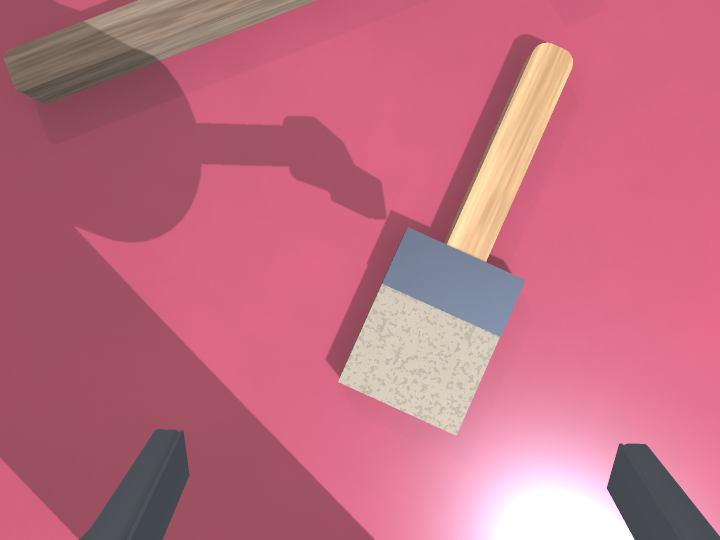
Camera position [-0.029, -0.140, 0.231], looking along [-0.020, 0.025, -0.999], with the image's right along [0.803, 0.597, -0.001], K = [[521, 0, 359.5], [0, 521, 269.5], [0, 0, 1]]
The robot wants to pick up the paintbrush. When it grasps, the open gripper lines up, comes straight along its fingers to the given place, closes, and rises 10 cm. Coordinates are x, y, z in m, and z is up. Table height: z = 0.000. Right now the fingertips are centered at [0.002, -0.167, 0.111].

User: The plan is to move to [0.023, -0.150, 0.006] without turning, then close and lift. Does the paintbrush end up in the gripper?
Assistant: Yes

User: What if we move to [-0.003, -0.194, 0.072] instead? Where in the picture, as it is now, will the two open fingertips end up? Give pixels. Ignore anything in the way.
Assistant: [161, 473] and [483, 483]

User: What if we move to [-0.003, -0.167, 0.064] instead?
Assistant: [223, 397] and [529, 406]

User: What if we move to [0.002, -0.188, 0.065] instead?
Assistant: [193, 462] and [501, 472]

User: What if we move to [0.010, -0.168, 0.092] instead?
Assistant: [233, 453] and [600, 465]

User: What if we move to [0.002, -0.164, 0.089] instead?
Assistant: [220, 418] and [580, 429]

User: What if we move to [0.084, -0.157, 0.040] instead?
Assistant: [449, 505] and [717, 514]
